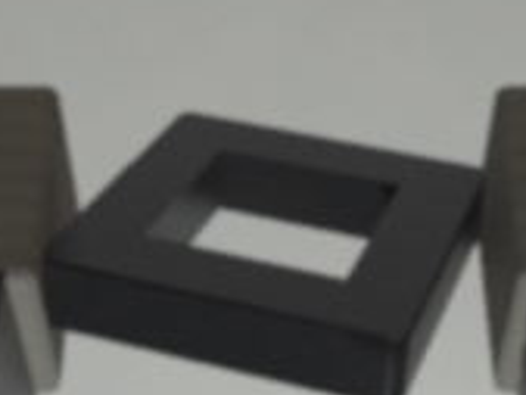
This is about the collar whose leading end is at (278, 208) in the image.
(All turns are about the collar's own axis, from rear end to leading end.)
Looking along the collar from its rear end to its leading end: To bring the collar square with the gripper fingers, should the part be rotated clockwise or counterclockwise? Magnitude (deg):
clockwise, 19 degrees
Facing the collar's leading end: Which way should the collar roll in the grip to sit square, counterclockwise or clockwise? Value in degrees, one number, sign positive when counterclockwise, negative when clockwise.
19
